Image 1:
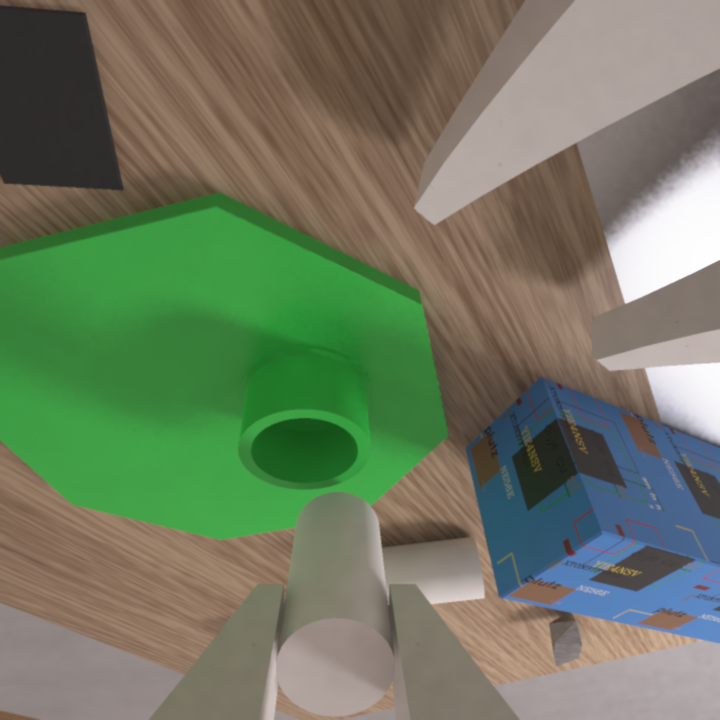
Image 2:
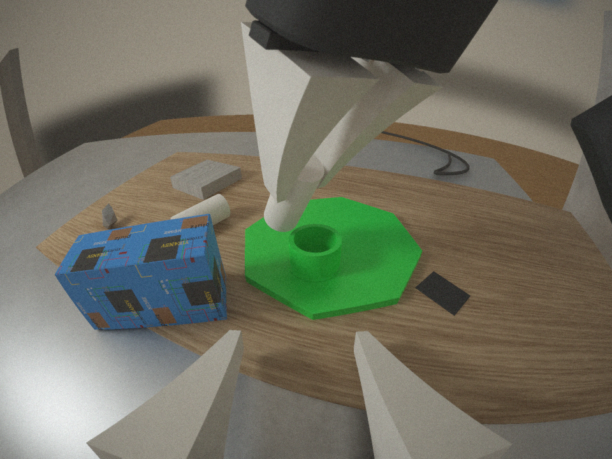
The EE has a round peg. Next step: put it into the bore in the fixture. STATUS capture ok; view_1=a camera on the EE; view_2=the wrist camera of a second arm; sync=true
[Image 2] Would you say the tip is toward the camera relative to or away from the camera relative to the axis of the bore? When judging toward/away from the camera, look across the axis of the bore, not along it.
away
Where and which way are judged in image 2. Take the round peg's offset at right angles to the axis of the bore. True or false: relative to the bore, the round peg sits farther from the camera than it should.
True
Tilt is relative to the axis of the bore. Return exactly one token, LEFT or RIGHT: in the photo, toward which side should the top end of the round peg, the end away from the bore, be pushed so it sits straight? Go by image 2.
LEFT
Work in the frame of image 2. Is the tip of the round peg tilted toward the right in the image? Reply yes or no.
no
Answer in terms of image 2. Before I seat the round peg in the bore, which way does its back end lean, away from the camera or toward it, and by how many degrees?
Toward the camera, by 23 degrees.
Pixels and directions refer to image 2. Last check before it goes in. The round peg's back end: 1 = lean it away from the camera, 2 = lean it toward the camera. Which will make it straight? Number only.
1
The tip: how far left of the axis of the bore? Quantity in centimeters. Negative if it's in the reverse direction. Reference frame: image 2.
2.25
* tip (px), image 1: (337, 529)
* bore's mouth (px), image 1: (304, 452)
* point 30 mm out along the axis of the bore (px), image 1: (301, 558)
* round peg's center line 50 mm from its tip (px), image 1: (335, 665)
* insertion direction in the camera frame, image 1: [-0.05, -0.69, 0.73]
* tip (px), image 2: (281, 216)
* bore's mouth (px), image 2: (315, 238)
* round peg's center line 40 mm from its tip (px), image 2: (297, 178)
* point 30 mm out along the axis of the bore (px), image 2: (315, 198)
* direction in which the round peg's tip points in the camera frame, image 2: [-0.32, 0.52, 0.79]
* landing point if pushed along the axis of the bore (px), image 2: (281, 226)
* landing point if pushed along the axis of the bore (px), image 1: (337, 504)
